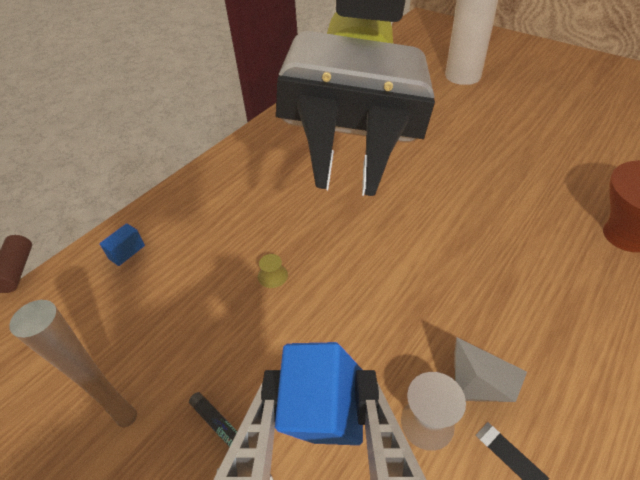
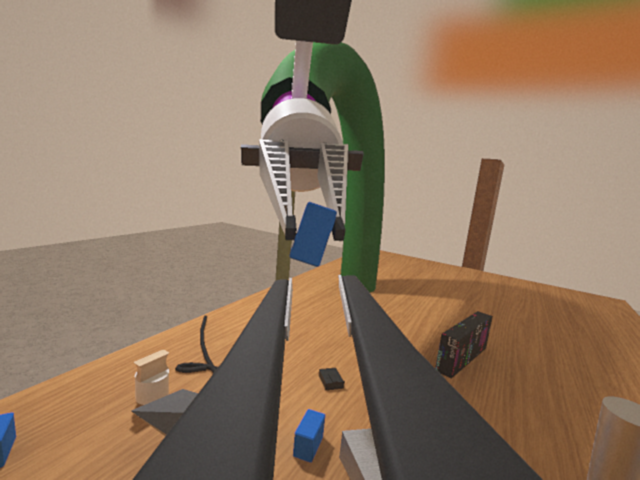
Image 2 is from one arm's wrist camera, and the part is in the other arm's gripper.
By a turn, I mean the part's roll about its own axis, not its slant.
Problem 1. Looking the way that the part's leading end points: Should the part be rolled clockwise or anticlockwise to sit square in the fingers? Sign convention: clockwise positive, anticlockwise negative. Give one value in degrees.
18

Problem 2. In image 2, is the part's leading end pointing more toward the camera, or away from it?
toward

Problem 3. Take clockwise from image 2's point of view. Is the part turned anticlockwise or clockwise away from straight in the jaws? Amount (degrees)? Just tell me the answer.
18 deg clockwise

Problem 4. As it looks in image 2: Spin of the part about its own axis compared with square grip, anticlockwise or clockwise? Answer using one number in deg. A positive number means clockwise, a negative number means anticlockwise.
18
